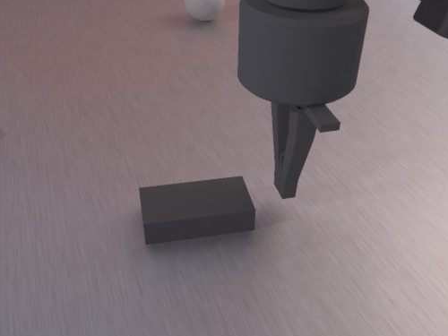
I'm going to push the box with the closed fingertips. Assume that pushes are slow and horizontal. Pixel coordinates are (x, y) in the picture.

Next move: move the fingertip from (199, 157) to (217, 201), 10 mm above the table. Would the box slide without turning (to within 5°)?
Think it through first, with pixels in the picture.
In the picture, it goes mostly down.
The center of mass is at (196, 208).
The push's line passes right of the center of mass.
Pushing down, right of the center of mass, turns it clockwise.
Answer: No
